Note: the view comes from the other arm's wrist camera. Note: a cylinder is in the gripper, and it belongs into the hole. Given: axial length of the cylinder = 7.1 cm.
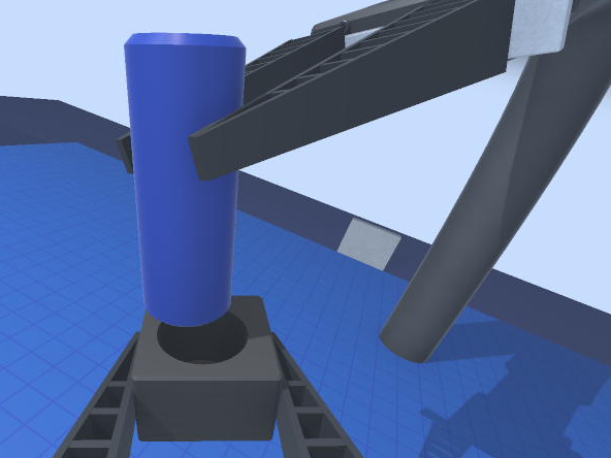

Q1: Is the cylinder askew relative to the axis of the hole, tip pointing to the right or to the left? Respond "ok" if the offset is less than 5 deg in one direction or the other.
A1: ok
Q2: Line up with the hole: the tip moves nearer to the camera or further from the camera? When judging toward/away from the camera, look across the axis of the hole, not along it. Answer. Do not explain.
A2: nearer
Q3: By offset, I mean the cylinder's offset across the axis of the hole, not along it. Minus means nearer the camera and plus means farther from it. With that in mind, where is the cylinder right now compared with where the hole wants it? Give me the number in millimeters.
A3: +5.8 mm
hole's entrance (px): [202, 332]
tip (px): [187, 304]
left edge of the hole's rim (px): [156, 332]
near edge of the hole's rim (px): [203, 364]
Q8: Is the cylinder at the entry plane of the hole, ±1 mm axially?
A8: no
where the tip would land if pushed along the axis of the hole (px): [187, 320]
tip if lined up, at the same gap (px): [202, 315]
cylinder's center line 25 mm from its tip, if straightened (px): [186, 231]
